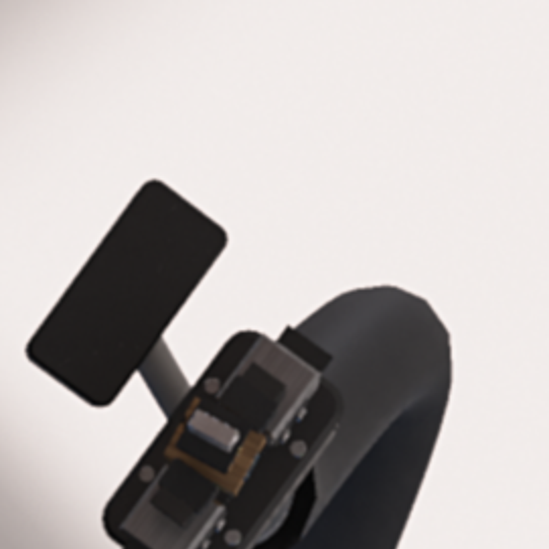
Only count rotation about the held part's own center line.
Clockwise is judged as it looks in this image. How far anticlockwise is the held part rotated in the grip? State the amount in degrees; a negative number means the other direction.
7
